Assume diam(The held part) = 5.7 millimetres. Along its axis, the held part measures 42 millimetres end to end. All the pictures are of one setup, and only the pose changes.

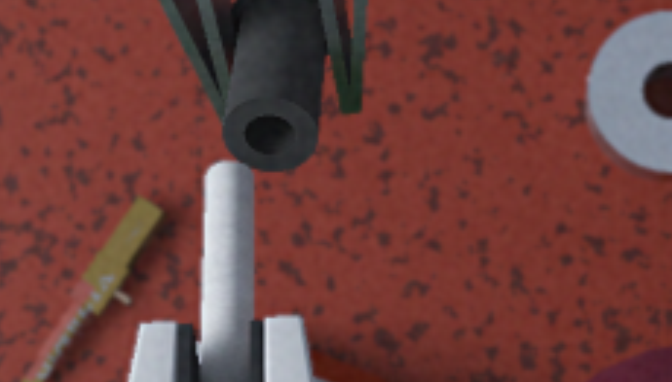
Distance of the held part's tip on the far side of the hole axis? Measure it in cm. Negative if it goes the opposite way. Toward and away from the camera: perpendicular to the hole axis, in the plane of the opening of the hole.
0.62
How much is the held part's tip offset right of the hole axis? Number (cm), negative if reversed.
-0.40
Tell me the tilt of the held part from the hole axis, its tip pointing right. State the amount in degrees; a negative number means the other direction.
-6
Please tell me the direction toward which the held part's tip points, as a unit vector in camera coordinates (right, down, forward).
[-0.02, -0.69, 0.72]

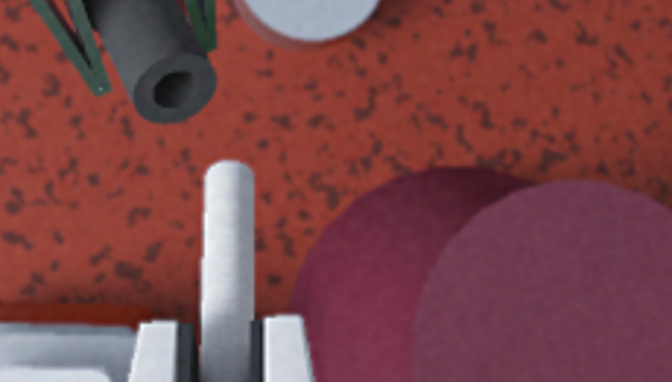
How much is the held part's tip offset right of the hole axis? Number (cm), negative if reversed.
0.11
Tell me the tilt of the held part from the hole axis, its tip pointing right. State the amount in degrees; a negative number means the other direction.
20
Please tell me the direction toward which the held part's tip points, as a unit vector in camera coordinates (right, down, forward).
[-0.02, -0.69, 0.72]
